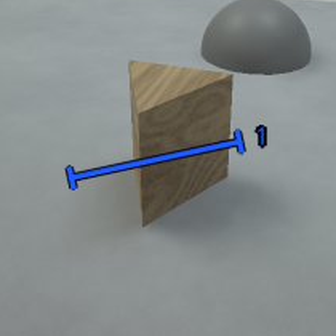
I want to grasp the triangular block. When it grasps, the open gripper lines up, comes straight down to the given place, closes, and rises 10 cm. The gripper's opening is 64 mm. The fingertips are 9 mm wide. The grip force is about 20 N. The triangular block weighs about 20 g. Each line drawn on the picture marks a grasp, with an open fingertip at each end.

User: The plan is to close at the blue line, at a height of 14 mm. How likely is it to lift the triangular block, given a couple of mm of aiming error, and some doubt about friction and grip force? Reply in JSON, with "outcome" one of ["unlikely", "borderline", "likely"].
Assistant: {"outcome": "likely"}
